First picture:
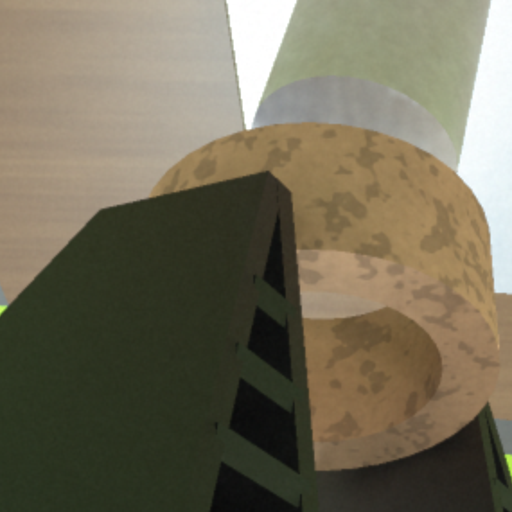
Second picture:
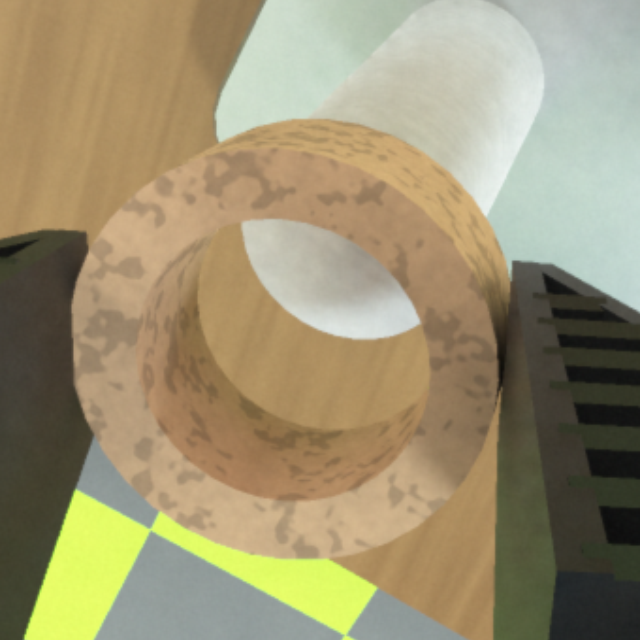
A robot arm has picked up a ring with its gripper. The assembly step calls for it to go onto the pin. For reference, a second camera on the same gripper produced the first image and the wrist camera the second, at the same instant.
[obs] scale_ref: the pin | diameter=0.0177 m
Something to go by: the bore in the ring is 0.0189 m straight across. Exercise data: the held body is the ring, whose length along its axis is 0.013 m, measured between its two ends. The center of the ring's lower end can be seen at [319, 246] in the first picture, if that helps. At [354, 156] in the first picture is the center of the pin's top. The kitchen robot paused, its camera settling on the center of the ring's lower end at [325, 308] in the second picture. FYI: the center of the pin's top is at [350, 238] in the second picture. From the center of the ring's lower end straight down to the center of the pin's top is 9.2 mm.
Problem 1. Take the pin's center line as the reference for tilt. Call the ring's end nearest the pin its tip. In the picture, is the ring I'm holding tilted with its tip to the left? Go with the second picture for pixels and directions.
Yes
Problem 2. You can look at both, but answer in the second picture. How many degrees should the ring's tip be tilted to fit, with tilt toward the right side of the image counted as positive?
5°
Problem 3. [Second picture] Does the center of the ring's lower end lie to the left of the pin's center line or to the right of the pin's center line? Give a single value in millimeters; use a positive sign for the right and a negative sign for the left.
1
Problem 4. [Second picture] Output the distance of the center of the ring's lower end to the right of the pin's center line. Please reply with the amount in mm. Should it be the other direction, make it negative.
1
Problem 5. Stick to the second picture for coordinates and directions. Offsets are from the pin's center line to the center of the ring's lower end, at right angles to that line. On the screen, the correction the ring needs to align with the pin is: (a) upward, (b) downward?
(a) upward
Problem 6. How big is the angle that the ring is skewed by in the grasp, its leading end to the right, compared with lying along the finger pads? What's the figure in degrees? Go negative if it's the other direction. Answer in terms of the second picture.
6
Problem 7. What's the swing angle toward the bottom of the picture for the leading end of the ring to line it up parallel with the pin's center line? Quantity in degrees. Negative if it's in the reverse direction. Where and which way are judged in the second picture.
-9
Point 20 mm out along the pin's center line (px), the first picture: [302, 343]
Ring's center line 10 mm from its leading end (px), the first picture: [315, 345]
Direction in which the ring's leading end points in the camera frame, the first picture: [-0.11, -0.76, 0.64]
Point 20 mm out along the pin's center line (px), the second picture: [265, 357]
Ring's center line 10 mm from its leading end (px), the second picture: [292, 352]
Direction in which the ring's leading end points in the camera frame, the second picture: [0.06, -0.32, 0.94]
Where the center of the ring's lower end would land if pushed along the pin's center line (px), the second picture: [359, 258]
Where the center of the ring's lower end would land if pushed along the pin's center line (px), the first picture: [342, 166]
